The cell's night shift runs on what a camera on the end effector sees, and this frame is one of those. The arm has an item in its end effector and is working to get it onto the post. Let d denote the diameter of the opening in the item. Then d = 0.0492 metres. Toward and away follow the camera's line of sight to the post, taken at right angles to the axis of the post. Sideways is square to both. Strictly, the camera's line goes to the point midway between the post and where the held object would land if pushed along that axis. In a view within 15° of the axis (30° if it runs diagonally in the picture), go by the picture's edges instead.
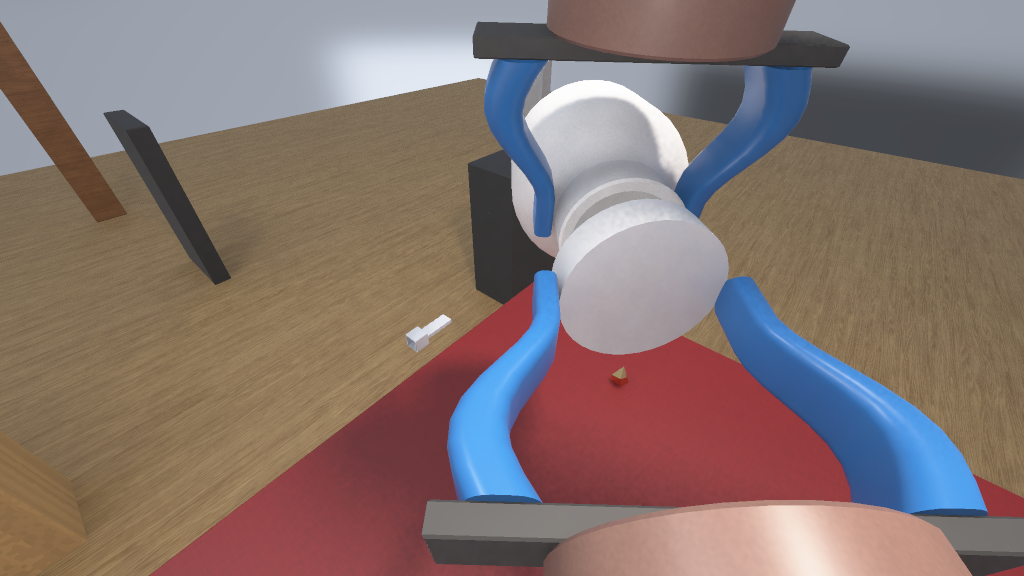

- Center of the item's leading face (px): (628, 270)
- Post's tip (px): (623, 241)
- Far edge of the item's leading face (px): (650, 318)
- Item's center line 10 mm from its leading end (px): (639, 289)
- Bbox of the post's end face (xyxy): [561, 182, 686, 290]
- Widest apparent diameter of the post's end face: 129 px
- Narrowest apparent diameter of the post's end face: 104 px
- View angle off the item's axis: 43°
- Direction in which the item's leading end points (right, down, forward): [-0.12, -0.60, 0.79]
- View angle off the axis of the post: 34°
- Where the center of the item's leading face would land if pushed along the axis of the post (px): (616, 245)

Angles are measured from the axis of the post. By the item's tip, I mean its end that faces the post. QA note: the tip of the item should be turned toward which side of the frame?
Right

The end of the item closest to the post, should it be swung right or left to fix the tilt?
It should be swung right.

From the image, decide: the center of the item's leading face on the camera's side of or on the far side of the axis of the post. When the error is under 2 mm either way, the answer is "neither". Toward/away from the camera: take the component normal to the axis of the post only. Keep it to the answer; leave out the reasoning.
neither

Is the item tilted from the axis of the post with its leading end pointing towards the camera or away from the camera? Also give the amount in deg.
Towards, 5°

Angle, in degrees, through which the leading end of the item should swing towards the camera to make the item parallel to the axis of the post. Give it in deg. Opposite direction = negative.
-5
